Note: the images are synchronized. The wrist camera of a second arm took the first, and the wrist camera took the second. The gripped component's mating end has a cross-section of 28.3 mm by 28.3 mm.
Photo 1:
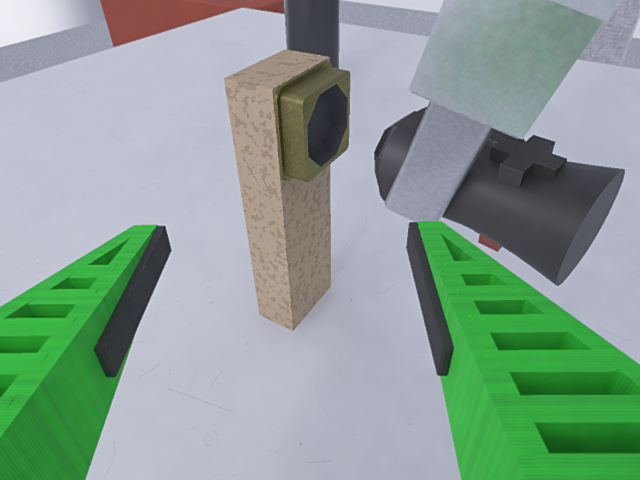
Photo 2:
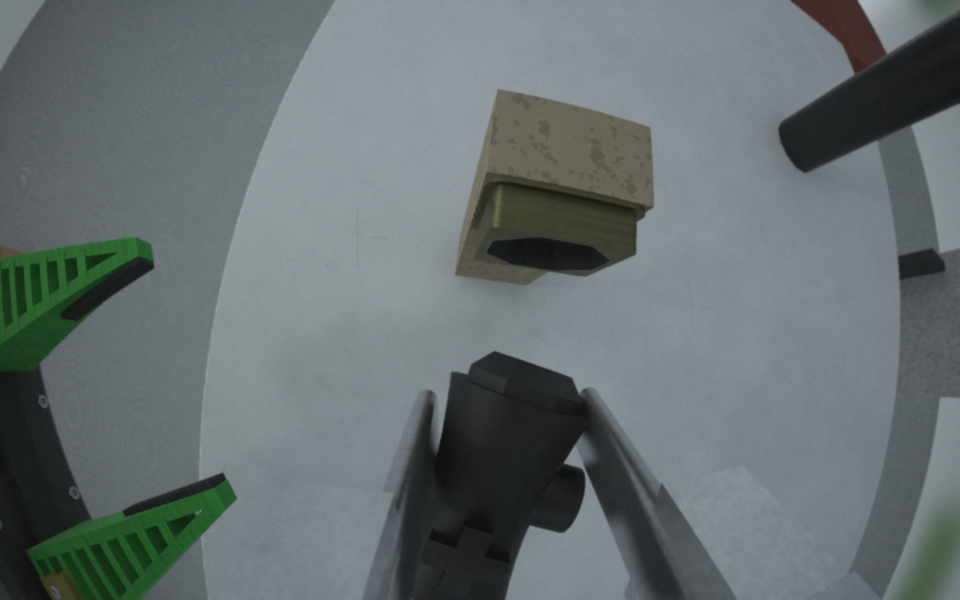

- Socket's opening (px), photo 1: (328, 126)
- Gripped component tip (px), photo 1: (391, 148)
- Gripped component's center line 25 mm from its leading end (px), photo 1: (451, 173)
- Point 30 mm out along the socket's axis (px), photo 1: (400, 144)
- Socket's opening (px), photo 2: (547, 256)
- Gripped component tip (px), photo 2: (531, 364)
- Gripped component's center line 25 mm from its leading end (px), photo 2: (497, 456)
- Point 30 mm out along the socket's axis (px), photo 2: (534, 376)
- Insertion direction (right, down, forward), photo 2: [0.12, -0.99, 0.12]
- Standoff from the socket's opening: 27.1 mm
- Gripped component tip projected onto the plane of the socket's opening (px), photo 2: (542, 258)
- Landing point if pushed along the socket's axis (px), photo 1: (327, 132)

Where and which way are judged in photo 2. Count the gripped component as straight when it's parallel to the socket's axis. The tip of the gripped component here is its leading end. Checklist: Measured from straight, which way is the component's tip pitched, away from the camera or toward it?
The tip is pitched 3° away from the camera.

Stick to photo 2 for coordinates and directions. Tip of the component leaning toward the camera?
No

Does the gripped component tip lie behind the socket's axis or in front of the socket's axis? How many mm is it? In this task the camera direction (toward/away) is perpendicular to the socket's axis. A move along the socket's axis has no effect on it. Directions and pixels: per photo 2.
2.2 mm behind

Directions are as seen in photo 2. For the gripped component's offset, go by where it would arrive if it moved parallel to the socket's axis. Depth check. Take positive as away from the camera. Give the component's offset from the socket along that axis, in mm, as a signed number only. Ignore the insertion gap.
+2.2

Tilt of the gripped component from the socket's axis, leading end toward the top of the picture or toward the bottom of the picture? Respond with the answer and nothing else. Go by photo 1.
Up

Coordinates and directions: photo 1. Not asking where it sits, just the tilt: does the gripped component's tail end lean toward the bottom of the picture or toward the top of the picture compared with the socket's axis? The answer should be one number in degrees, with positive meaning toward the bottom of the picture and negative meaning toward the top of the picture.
+7

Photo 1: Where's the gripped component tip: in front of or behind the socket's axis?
Behind
